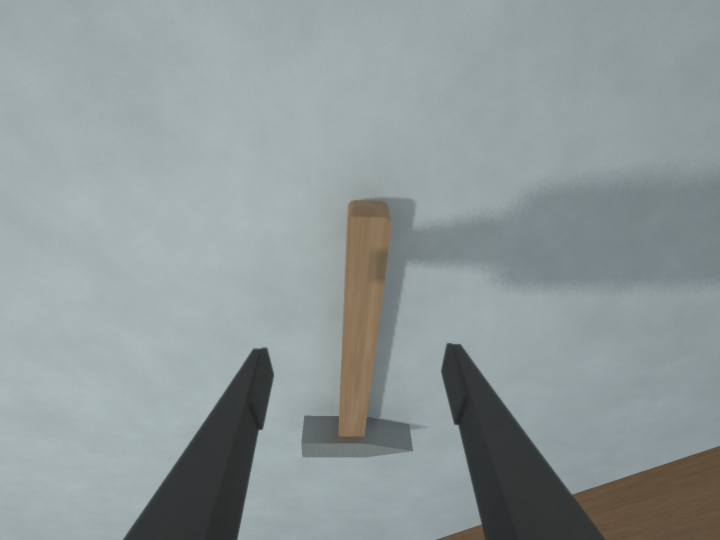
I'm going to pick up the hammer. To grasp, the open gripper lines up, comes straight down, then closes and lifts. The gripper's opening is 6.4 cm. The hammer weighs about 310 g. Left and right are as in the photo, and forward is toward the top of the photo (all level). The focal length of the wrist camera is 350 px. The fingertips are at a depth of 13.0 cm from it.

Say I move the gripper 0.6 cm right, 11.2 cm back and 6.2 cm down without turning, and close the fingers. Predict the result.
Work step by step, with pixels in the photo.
Open fingertips: (320, 391) and (410, 389)
Their height above the table: 1.0 cm
Way in: clear.
The fingers overlap it by 0.7 cm from their tips.
Width at the pads: 2.2 cm
Once gripped, the pads press on it head-on.
Weight: about 310 g
Center of mass: (348, 427), 4.8 cm horizontally from the middle of where it's gripped
The pads can hold that.
Answer: It's held firmly, and lifts cleanly.
